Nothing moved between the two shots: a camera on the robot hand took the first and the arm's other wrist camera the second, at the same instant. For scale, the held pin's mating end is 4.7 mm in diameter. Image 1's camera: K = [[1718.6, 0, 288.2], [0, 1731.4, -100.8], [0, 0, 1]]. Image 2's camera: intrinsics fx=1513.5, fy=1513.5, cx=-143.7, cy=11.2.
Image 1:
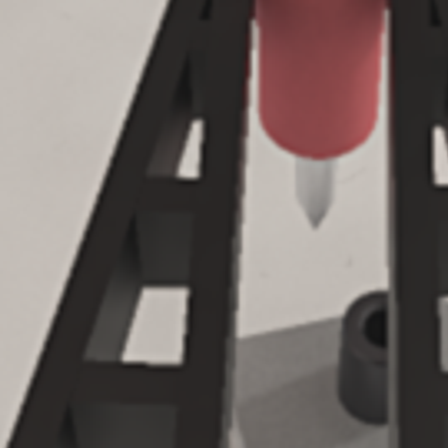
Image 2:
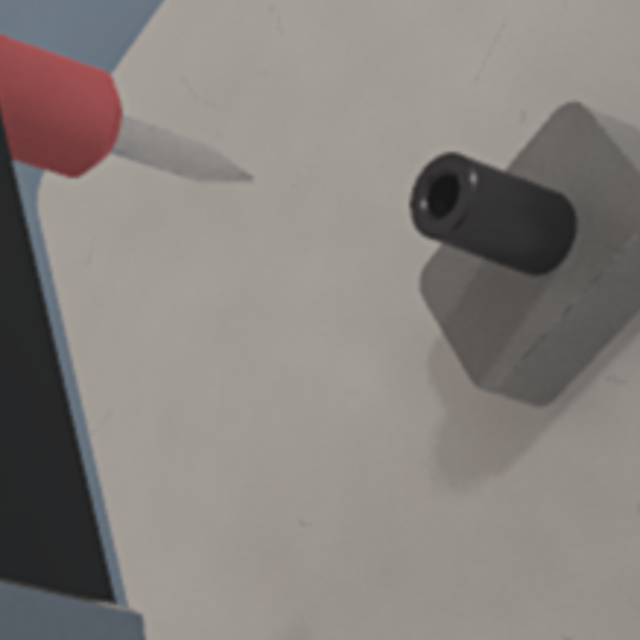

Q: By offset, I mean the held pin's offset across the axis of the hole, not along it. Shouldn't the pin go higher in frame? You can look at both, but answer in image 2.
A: Yes
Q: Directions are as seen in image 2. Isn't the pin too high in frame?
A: No
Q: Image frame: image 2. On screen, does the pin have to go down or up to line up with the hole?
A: Up
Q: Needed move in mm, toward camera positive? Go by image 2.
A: 7.2 mm
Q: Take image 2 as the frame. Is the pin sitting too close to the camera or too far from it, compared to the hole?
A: Too far
